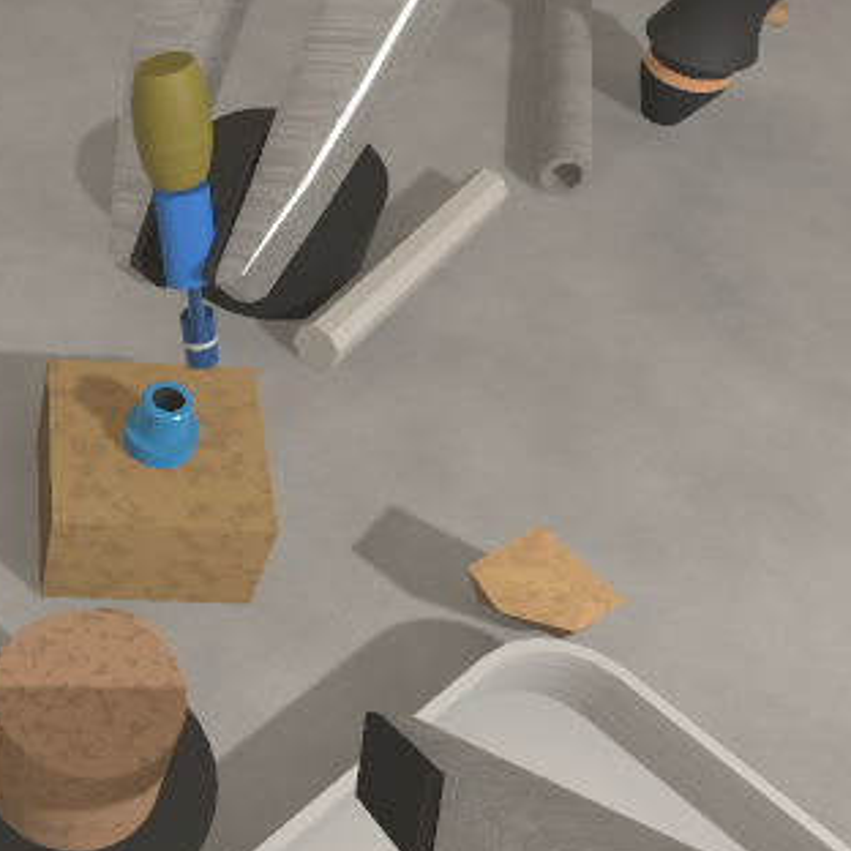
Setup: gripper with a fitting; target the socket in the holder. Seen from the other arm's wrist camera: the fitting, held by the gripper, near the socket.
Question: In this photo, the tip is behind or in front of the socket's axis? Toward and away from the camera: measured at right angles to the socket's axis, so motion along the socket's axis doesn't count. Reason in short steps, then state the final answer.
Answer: Tip at (202, 361), socket at (168, 399)
Gap along the axis ≈ 9.0 mm
Pushed straight in, it lands at (192, 398)
Its miss has a component of 6.6 px away from the viewer
Scale that way ≈ 4.09 px/mm
Offset = 6.6 / 4.09 = 1.6 mm
Final answer: behind

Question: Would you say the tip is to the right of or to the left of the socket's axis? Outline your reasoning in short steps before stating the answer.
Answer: Tip at (202, 361), socket at (168, 399)
Gap along the axis ≈ 9.0 mm
Pushed straight in, it lands at (192, 398)
Its miss has a component of 23.4 px to the right
Scale that way ≈ 5.7 px/mm
Offset = 23.4 / 5.7 = 4.1 mm
Final answer: right

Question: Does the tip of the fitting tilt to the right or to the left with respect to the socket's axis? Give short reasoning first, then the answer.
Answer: Tip at (202, 361)
50 mm back along its center line: (164, 67)
If it were straight, that would be at (273, 99)
The difference has a component of 114.3 px to the left
At about 7.06 px/mm, that's 114.3 / 7.06 = 16.2 mm
Its top leans asin(16.2 / 50) = 19° that way, so its tip points to the right
Final answer: right

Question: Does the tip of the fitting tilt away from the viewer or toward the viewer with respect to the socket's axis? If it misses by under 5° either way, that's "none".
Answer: toward
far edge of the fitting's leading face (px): (205, 351)
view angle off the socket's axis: 45°
